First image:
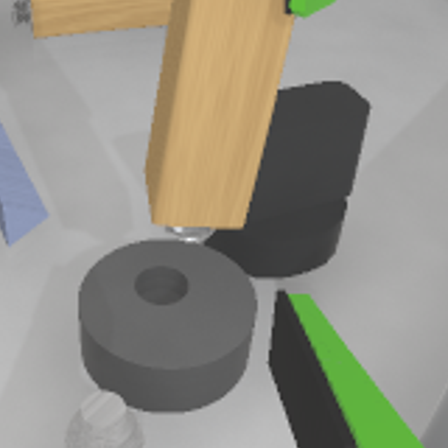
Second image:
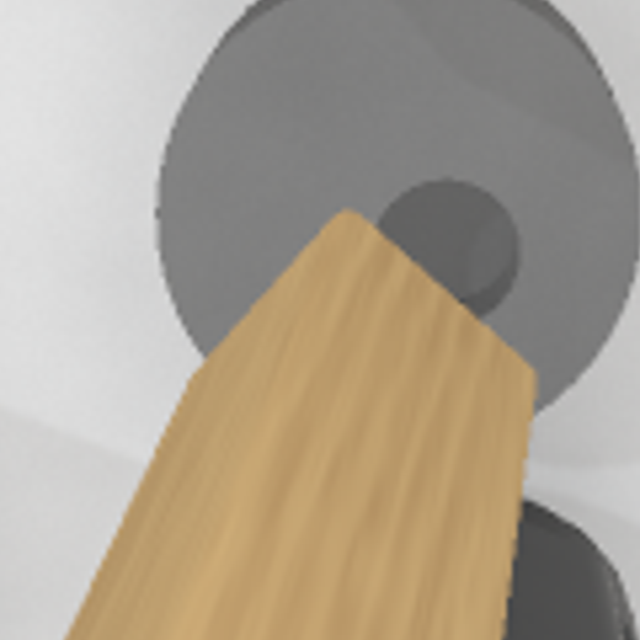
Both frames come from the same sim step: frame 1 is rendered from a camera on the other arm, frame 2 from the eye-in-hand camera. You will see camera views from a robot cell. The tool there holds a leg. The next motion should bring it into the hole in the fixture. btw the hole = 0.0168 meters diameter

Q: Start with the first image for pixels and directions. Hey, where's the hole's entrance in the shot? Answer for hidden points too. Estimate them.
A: [161, 285]

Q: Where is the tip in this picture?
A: [187, 224]

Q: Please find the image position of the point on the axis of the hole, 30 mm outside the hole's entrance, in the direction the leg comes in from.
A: [165, 209]

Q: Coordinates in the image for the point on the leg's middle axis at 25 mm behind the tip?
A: [202, 152]

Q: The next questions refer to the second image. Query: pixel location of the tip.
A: [373, 343]

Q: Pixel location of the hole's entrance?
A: [445, 254]

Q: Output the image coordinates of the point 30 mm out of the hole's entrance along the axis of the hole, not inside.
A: [448, 338]

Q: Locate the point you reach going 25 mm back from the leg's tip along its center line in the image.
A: [340, 448]

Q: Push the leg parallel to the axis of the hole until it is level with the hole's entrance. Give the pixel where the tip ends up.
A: [379, 263]

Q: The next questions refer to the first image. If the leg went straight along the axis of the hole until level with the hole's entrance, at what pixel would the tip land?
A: [181, 295]

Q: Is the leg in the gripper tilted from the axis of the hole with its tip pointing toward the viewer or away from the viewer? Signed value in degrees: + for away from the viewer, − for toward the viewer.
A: +1

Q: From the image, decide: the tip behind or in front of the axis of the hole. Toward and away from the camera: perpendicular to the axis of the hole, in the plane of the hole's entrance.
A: In front

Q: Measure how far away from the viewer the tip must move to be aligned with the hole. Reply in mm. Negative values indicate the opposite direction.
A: +4.0

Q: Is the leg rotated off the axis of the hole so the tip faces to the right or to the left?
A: Left

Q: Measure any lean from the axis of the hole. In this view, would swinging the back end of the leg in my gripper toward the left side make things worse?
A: No

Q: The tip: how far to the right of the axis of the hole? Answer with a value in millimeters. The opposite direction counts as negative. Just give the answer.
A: +6.3

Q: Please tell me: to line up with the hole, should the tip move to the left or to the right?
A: Left
